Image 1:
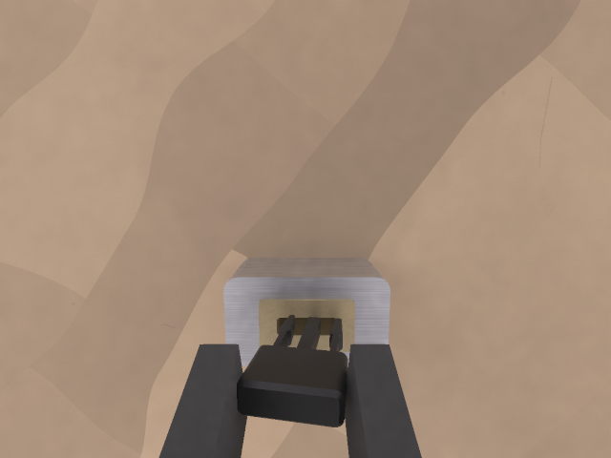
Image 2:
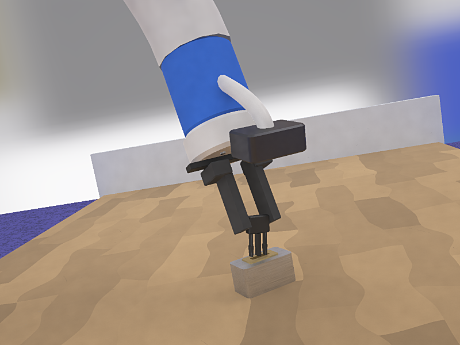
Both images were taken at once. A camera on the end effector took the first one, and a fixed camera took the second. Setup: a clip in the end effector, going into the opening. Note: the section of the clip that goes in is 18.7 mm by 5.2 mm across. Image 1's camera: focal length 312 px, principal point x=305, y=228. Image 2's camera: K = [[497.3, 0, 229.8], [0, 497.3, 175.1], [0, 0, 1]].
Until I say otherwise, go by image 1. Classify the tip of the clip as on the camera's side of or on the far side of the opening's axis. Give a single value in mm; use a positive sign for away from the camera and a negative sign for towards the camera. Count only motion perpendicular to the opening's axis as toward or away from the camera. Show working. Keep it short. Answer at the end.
Image 1: tip at x=315, y=324, opening at x=306, y=326
Image 2: tip at x=258, y=255, opening at x=259, y=256
Let g be the gap along the axis, d the offset away from image 1's camera, and s the offset to the right in image 1
s ≈ 2.7 mm
In image 1 it looks -0.7 mm out along the axis: 0.43 g + 0.9 d - 0.03 s = -0.7
In image 2 it looks 0.7 mm out along the axis: 0.95 g + 0.27 d - 0.16 s = 0.7
Solving: g = 1.6 mm, d = -1.5 mm
Final answer: -1.5
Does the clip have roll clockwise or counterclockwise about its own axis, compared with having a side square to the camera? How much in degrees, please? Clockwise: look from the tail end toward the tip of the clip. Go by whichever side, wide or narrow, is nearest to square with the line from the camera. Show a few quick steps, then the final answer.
Across its tip, its midline runs from x=289, y=322 to x=341, y=326
Square to the camera, that would run from x=290, y=315 to x=340, y=333
So it's rolled about 17° counterclockwise
Final answer: 17 degrees counterclockwise
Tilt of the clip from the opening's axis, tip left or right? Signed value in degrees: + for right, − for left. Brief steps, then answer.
Tip at x=315, y=324
30 mm back along its center line: x=295, y=381
If it were straight, that would be at x=319, y=383
The difference has a component of 23.4 px left
At about 4.45 px/mm, that's 23.4 / 4.45 = 5.3 mm
Its tail end leans asin(5.3 / 30) = 10° that way, so its tip points right
Final answer: 10
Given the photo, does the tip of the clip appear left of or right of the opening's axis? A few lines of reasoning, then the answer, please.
Tip at x=315, y=324, opening at x=306, y=326
Gap along the axis ≈ 1.6 mm
Pushed straight in, it lands at x=314, y=322
Its miss has a component of 8.3 px right
Scale that way ≈ 3.08 px/mm
Offset = 8.3 / 3.08 = 2.7 mm
Final answer: Right
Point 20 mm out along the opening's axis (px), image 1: x=307, y=360
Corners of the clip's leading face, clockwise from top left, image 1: x=289, y=314, x=341, y=318, x=341, y=334, x=289, y=330
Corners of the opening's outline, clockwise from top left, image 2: x=249, y=258, x=266, y=252, x=270, y=253, x=252, y=259
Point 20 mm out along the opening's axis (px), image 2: x=256, y=235
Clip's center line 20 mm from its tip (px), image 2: x=257, y=234
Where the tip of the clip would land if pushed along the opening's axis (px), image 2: x=258, y=257
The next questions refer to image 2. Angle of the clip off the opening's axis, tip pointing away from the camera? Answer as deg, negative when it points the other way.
-5
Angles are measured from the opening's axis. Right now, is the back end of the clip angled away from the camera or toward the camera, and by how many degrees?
Away from the camera, 5 degrees
